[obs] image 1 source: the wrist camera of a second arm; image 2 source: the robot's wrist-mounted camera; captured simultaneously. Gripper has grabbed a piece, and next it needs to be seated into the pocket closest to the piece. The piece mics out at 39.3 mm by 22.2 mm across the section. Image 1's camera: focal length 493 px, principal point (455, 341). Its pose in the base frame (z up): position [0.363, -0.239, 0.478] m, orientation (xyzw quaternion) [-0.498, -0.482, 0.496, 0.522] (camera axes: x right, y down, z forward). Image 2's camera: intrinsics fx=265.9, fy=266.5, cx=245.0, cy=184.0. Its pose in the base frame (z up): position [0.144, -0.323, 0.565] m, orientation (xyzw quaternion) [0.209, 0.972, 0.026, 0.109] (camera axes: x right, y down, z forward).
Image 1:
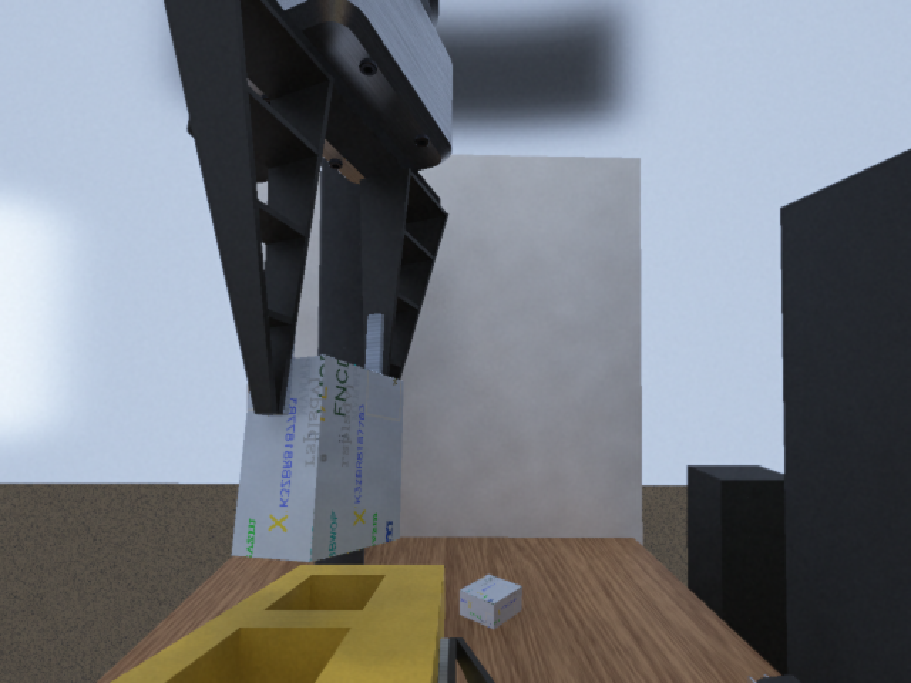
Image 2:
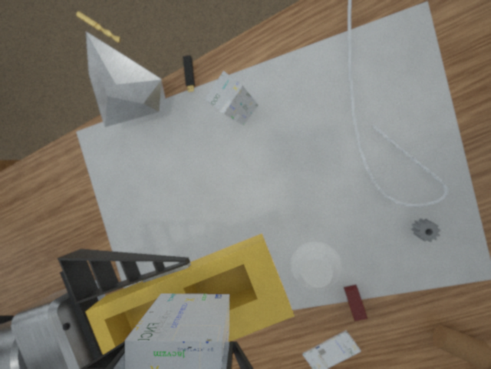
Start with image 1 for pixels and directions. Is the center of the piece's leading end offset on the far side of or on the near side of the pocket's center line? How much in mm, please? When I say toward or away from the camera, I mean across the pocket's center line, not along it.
14.2 mm to the near side

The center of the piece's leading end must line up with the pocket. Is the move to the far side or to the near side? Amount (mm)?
14.2 mm to the far side

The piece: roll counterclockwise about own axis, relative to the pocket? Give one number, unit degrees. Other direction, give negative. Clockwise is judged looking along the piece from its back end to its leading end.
-22

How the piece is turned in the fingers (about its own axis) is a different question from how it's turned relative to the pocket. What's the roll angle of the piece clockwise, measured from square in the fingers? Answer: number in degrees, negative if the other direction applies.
0

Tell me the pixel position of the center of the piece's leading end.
(324, 546)

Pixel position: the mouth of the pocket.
(333, 590)

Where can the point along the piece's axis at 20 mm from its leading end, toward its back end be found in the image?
(329, 466)

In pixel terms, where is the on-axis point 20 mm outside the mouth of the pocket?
(337, 514)

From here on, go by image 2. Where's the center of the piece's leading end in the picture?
(195, 313)

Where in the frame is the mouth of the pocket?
(220, 293)

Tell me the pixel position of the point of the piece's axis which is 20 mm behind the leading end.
(187, 333)

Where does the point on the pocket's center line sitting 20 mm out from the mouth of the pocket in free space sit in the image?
(216, 308)

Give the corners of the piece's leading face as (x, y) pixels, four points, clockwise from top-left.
(161, 293), (229, 294), (229, 332), (160, 332)

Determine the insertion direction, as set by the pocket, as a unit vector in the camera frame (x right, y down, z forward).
[0.01, -0.01, 1.00]

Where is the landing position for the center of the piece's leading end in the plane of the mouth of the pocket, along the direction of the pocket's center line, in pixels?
(199, 302)

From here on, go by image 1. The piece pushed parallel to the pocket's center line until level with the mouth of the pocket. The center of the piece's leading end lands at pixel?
(320, 604)
